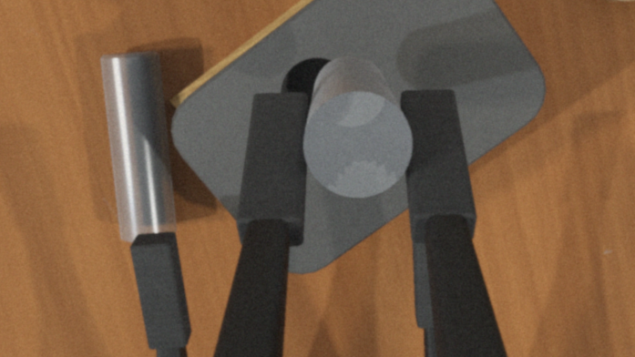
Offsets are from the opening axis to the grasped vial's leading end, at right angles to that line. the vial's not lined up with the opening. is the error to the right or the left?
to the right

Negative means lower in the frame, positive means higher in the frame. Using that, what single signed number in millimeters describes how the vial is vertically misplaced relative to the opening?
+5 mm

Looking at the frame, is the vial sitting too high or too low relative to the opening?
Too high

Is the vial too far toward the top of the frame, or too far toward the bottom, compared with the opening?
Too far toward the top

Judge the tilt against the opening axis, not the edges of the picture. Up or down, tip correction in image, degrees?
Up 2°

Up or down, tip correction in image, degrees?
Up 2°

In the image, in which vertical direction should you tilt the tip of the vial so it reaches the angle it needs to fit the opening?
Up
